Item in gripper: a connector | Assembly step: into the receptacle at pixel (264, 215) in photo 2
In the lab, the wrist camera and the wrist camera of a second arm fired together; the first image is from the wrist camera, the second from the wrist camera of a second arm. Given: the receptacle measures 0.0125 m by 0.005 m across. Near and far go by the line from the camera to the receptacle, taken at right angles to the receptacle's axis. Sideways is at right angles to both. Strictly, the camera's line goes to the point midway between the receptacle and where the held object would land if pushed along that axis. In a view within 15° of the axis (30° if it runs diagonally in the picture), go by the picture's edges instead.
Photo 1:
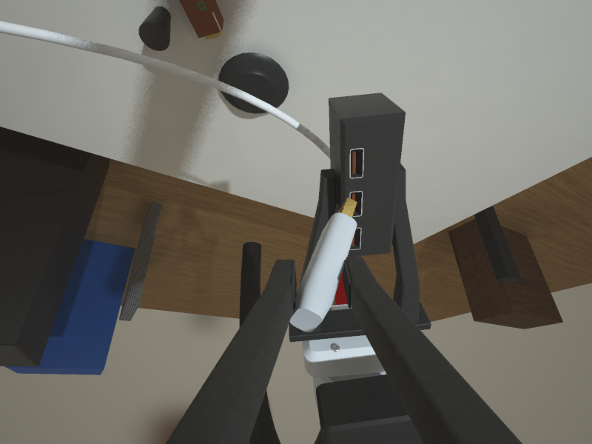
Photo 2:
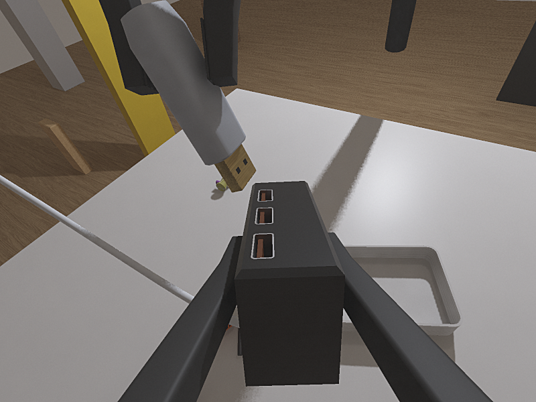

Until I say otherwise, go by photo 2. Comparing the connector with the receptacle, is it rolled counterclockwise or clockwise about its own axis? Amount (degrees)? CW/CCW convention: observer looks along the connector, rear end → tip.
clockwise, 25 deg

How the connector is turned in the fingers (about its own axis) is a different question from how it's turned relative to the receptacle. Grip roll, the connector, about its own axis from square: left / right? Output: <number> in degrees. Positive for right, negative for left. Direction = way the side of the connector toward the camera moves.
-23

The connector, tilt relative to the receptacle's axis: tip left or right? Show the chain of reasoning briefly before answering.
Tip at (244, 181)
50 mm back along its center line: (152, 24)
If it were straight, that would be at (230, 6)
The difference has a component of 76.8 px left
At about 3.81 px/mm, that's 76.8 / 3.81 = 20.2 mm
Its rear end leans asin(20.2 / 50) = 24° that way, so its tip points right
So: right

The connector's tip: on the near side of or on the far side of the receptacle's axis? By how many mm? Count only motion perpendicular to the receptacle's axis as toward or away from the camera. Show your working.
Photo 2: tip at (244, 181), receptacle at (264, 215)
Photo 1: tip at (346, 208), receptacle at (355, 204)
Let g be the gap along the axis, d the offset away from photo 2's camera, and s the offset to the right in photo 2
s ≈ -5.8 mm
In photo 2 it looks 11.7 mm out along the axis: 0.92 g + 0.4 d + 0.01 s = 11.7
In photo 1 it looks 0.3 mm out along the axis: 0.55 g - 0.81 d + 0.21 s = 0.3
Solving: g = 10.5 mm, d = 5.3 mm
So: far side, 5.3 mm

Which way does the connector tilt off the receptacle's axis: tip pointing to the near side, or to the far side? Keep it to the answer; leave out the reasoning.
far side

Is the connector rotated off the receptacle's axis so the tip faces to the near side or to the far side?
far side

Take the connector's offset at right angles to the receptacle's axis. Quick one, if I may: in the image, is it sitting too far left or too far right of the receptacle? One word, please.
left

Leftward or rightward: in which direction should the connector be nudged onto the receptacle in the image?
Rightward
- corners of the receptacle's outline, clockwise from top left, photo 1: (350, 192), (361, 191), (361, 215), (350, 216)
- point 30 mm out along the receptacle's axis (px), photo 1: (372, 245)
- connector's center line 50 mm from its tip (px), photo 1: (308, 311)
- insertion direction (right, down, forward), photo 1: [-0.04, -0.56, 0.83]
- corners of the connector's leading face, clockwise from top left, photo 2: (246, 173), (257, 170), (242, 190), (231, 193)
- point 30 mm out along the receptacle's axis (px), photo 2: (259, 122)
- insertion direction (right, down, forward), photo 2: [0.05, 0.93, 0.36]
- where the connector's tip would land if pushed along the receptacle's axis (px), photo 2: (247, 210)
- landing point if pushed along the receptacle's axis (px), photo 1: (342, 196)

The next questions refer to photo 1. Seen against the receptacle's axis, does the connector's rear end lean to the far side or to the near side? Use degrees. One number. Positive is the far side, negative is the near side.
+1

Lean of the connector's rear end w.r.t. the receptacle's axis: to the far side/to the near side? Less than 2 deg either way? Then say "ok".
ok
